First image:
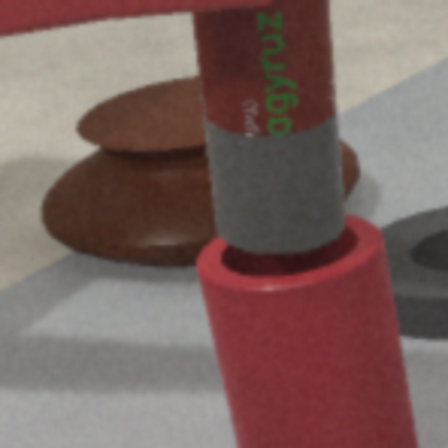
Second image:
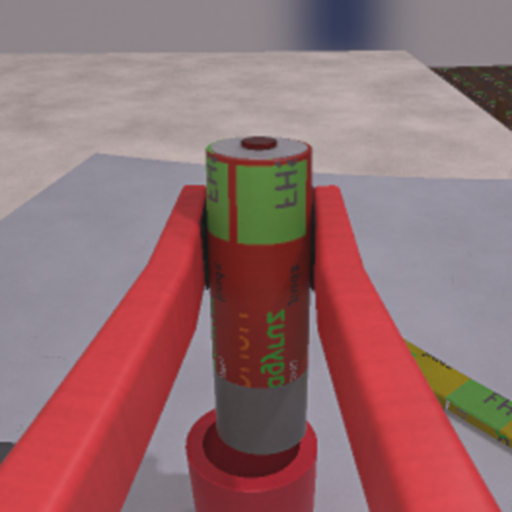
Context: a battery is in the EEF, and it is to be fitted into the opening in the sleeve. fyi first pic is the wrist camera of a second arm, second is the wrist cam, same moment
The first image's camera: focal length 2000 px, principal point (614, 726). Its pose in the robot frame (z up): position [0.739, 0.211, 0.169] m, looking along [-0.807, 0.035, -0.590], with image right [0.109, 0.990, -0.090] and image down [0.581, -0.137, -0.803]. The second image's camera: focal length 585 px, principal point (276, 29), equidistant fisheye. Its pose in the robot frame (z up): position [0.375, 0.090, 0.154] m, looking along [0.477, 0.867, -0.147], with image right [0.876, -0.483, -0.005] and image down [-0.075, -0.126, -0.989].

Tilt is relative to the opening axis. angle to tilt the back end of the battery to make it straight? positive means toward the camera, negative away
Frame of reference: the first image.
-4°

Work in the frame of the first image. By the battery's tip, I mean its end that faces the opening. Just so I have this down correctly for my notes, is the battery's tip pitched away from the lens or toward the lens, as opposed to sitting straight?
Away

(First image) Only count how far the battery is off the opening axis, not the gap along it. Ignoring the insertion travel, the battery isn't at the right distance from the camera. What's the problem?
It's too close to the camera.

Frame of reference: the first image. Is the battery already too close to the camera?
Yes

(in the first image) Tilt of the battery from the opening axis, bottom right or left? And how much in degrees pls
Left, 5°

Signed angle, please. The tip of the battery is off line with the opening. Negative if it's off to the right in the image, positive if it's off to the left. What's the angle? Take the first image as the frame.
5°
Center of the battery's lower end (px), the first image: (281, 227)
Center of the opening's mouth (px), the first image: (289, 248)
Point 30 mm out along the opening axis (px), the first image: (254, 69)
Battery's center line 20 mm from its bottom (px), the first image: (270, 109)
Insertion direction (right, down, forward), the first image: [0.09, 0.80, 0.59]
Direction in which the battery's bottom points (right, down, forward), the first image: [-0.02, 0.77, 0.63]
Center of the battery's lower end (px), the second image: (261, 427)
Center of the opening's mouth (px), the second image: (251, 442)
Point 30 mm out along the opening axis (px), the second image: (247, 352)
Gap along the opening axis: 5 mm
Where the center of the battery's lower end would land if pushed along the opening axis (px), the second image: (261, 439)
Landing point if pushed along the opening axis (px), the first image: (286, 254)
